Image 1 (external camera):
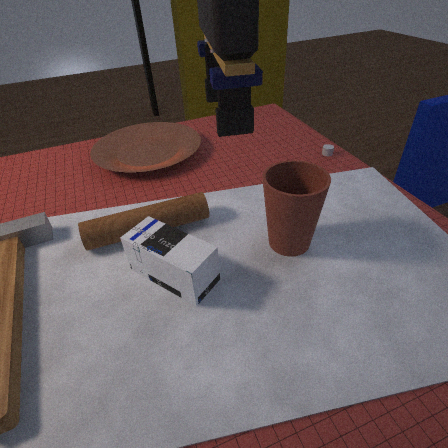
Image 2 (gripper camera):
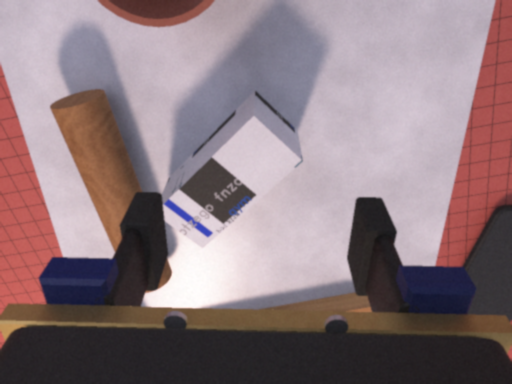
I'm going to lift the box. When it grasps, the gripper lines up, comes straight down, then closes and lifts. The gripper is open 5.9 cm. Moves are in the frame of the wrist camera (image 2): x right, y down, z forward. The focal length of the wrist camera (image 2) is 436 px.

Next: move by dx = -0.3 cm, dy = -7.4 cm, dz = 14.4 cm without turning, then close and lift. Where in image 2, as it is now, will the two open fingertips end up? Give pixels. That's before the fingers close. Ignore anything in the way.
(207, 94) and (298, 96)

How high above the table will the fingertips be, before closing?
3.2 cm

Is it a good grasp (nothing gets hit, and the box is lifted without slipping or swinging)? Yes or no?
No

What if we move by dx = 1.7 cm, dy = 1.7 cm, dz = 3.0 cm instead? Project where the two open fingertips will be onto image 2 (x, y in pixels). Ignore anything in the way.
(225, 261) and (378, 265)

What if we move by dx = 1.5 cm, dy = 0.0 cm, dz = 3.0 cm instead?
(219, 219) and (372, 222)

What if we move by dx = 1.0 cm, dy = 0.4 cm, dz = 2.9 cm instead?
(206, 230) and (359, 233)

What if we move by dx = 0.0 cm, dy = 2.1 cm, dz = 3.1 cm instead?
(181, 273) and (333, 276)
